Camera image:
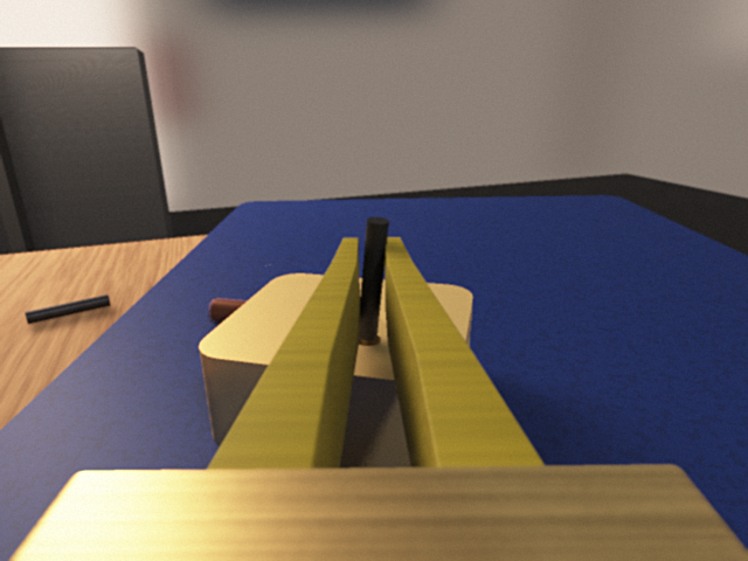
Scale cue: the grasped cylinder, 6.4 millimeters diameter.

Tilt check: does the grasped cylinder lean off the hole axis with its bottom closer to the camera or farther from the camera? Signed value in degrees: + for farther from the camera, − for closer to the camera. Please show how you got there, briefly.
Bottom at x=367, y=335
30 mm back along its center line: x=375, y=245
If it were straight, that would be at x=365, y=242
The difference has a component of 2.0 px closer to the camera
At about 1.03 px/mm, that's 2.0 / 1.03 = 1.9 mm
Its top leans asin(1.9 / 30) = 4° that way, so its bottom points farther from the camera
So: +4

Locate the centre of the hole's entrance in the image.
x=368, y=339

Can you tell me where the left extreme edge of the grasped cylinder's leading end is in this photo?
x=357, y=334

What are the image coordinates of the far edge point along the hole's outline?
x=368, y=333

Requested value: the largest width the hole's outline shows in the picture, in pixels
26

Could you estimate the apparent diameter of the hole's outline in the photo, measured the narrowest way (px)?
12

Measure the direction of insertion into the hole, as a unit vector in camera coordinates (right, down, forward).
[0.02, 0.93, 0.36]

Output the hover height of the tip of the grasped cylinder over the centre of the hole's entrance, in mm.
1.8

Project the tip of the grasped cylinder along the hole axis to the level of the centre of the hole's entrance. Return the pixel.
x=367, y=340
